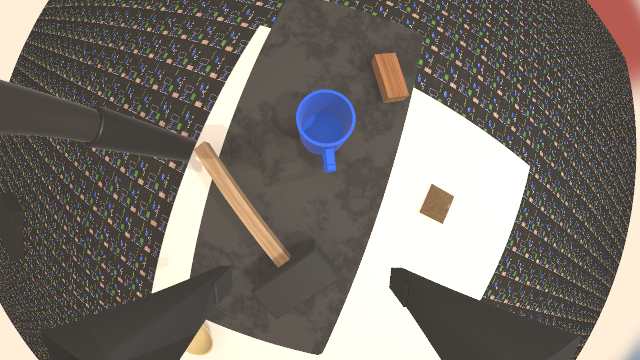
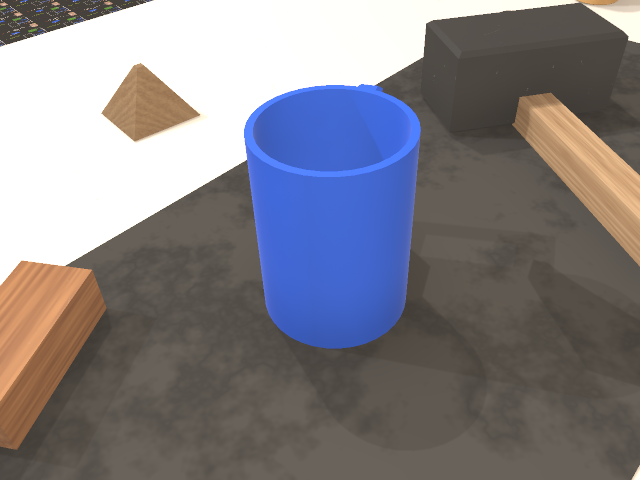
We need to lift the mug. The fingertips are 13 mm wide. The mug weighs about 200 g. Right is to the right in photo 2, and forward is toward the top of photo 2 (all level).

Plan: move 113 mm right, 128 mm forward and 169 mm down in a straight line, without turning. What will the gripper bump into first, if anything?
Nothing
